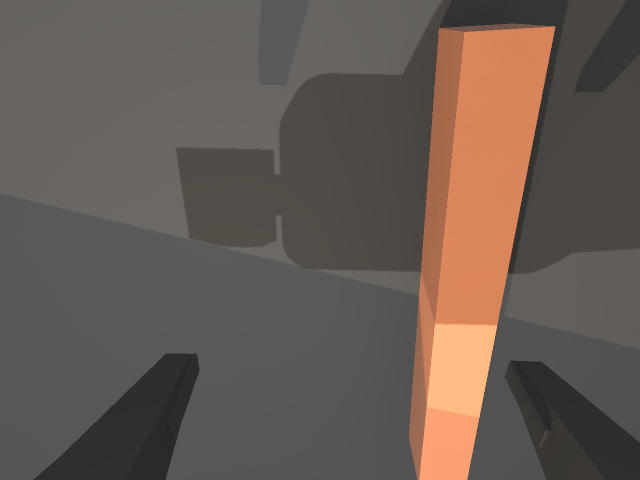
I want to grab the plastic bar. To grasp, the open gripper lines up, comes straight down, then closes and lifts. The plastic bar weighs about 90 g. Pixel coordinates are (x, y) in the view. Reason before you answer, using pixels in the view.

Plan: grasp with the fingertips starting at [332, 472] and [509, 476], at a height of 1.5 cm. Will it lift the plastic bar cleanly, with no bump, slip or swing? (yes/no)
Way in: clear.
Between the pads: nothing. They close 0.5 cm to the side of it.
Answer: no
